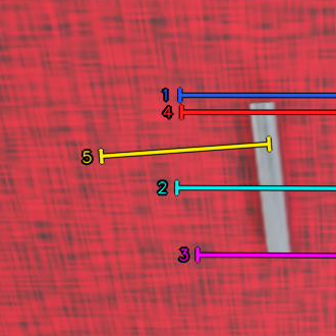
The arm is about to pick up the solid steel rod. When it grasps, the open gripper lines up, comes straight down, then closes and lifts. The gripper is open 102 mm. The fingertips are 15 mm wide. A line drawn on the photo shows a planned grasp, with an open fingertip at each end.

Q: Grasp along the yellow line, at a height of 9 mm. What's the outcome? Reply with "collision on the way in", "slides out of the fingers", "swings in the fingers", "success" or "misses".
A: collision on the way in
